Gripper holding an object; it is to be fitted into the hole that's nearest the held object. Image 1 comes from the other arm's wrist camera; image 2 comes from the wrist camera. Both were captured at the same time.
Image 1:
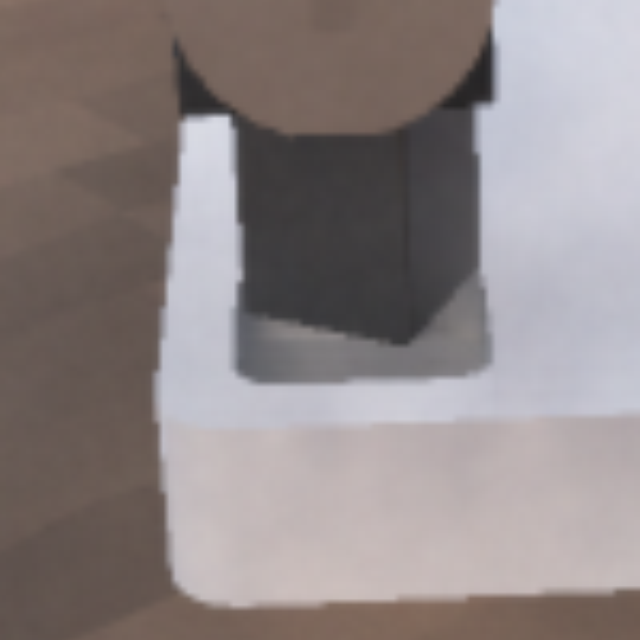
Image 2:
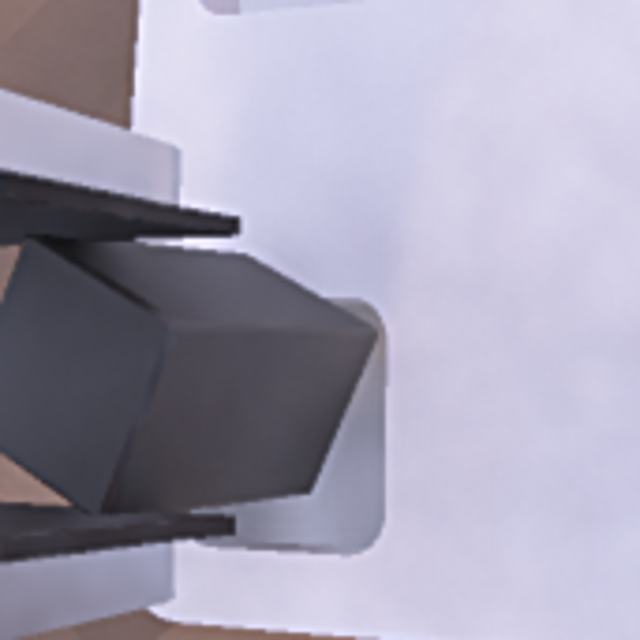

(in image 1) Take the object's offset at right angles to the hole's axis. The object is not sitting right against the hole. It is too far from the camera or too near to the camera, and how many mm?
Too far from the camera, by 4 mm.

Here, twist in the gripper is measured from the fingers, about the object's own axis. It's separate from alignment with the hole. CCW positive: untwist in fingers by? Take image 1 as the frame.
+26°

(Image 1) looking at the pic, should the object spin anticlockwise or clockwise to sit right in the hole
anticlockwise

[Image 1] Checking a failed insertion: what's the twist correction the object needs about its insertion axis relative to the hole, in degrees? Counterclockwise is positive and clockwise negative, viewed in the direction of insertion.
26°
